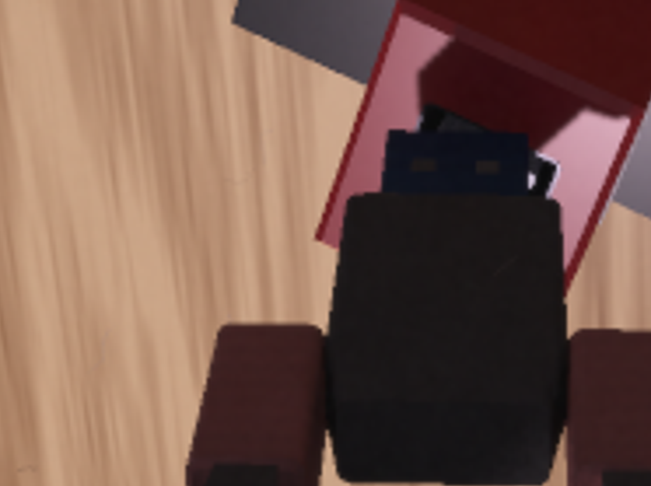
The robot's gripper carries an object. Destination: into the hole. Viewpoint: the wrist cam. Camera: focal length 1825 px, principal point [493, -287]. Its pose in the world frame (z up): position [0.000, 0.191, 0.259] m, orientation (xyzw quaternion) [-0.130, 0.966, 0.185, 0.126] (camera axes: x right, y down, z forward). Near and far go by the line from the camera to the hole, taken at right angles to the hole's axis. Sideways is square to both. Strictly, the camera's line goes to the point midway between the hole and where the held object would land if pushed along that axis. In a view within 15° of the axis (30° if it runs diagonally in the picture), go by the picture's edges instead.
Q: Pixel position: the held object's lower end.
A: [457, 152]
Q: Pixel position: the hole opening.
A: [484, 156]
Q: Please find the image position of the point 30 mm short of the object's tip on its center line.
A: [446, 385]
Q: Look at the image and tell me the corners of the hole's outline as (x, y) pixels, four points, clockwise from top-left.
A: [427, 104], [559, 165], [540, 209], [411, 148]
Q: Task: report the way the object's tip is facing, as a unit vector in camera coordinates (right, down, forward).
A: [0.01, -0.32, 0.95]
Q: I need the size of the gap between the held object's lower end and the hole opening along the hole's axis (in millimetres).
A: 3.4 mm
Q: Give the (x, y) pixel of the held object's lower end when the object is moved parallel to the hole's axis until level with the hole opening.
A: [469, 131]
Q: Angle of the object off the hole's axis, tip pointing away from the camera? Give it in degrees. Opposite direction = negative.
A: 8
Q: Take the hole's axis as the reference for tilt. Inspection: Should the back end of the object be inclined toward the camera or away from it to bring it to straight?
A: The back end should be inclined 8° away from the camera.
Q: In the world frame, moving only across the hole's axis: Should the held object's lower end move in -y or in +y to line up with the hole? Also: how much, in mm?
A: +y, 2.0 mm
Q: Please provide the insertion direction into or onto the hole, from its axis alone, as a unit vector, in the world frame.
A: [0.00, 0.00, -1.00]
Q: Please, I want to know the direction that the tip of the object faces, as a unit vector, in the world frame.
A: [0.27, 0.09, -0.96]
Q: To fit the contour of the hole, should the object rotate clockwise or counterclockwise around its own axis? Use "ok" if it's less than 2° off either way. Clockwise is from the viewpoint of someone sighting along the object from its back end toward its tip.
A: clockwise
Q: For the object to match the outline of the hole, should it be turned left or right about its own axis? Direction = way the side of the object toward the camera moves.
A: right
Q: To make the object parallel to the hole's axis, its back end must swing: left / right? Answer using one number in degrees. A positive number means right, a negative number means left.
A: -14
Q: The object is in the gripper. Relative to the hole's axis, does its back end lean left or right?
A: right
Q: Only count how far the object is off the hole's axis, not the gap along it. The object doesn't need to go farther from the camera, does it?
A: Yes, it does.
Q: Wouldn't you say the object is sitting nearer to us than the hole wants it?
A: Yes
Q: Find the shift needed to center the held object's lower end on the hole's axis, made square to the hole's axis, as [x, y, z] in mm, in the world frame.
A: [-1.8, 2.0, 0.0]
